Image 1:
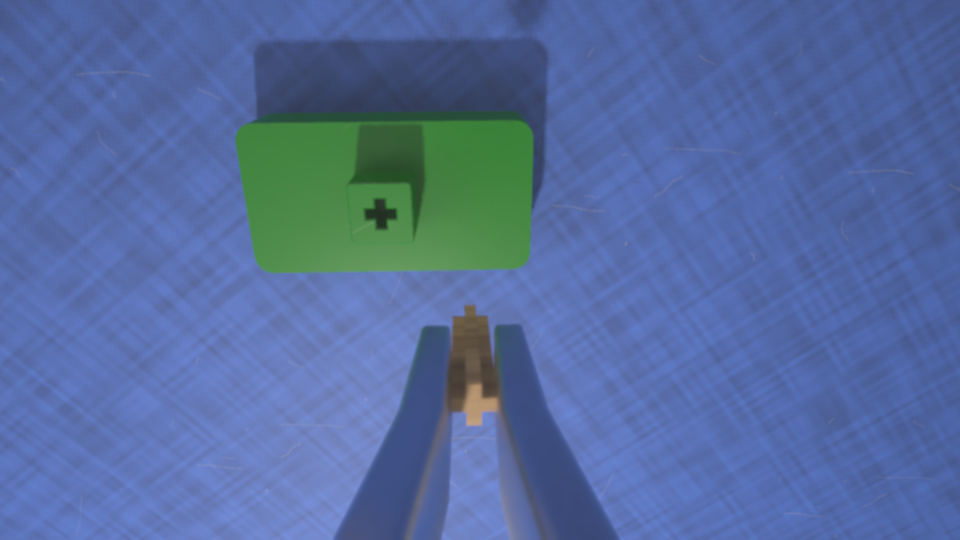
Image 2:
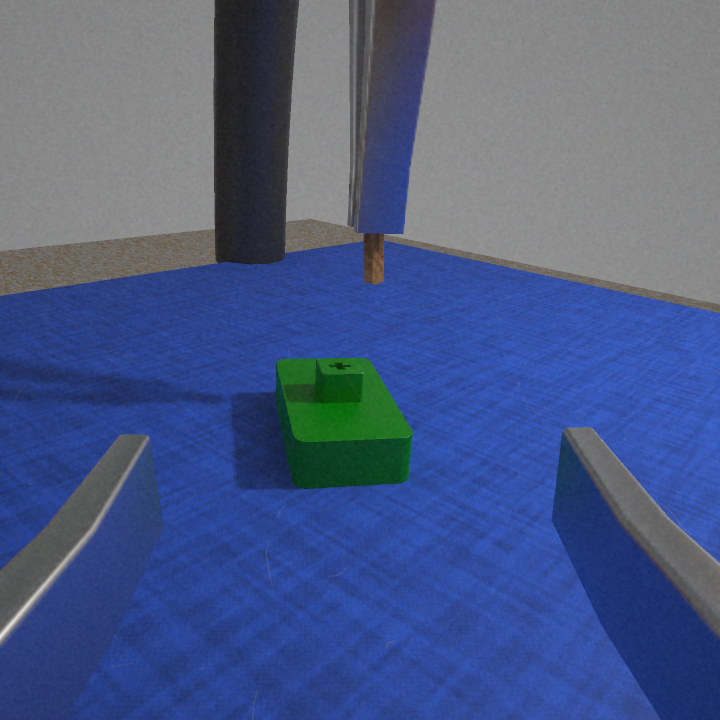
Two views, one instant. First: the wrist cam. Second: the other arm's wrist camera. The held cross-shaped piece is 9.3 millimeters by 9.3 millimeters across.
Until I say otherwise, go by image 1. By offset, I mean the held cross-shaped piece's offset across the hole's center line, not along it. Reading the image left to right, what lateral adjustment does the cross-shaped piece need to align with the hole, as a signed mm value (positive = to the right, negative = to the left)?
-30 mm

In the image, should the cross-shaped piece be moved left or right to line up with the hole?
Left

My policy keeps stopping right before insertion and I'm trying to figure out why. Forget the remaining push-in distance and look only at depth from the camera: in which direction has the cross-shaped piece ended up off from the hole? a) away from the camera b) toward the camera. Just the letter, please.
a

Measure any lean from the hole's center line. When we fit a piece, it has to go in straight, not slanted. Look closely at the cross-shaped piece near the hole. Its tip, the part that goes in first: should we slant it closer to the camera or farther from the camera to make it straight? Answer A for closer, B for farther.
A
